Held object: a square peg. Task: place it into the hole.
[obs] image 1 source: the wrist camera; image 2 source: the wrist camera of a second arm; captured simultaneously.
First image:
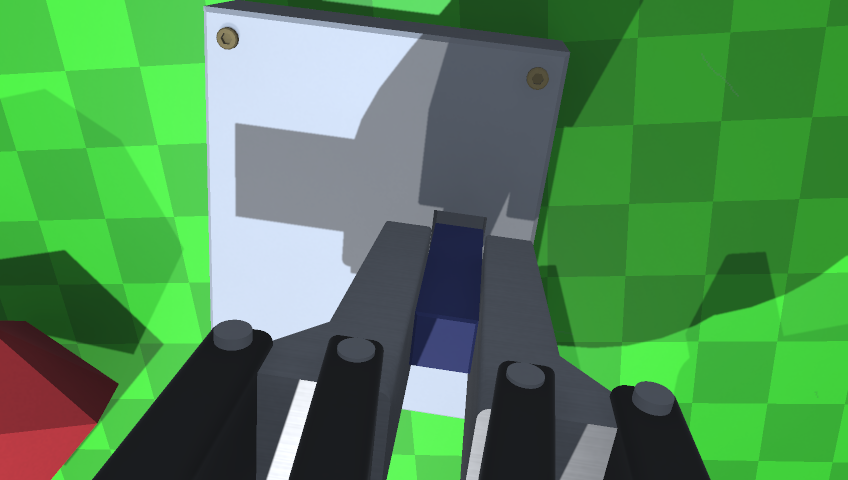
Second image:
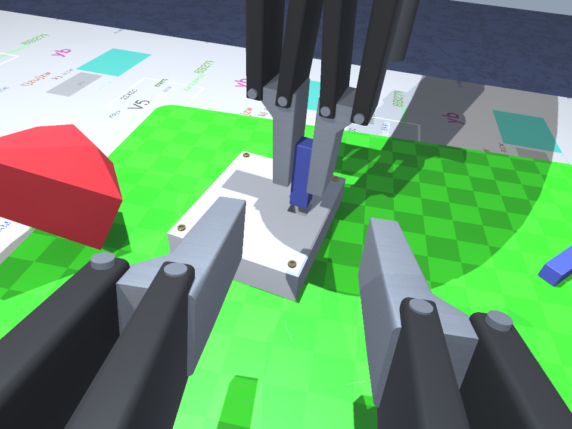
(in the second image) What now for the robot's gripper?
It's lined up and straight, so guide it straight in.
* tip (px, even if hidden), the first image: (456,247)
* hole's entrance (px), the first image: (457,237)
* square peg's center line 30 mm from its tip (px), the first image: (446,316)
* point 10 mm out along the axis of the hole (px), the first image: (454,256)
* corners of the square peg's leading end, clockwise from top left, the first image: (437,224), (481,230), (475,269), (432,263)
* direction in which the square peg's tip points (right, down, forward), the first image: [0.10, -0.39, 0.91]
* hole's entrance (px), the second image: (299,207)
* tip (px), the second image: (300,201)
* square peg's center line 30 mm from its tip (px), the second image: (306,157)
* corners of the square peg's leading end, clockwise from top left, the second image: (295,195), (311,199), (305,208), (290,204)
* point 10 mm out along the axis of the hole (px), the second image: (301,194)
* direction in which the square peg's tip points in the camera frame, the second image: [-0.07, 0.76, 0.65]
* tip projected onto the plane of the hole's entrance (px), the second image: (300,208)
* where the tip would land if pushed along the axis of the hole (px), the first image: (457,238)
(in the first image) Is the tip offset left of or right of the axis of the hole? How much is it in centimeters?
0.0 cm
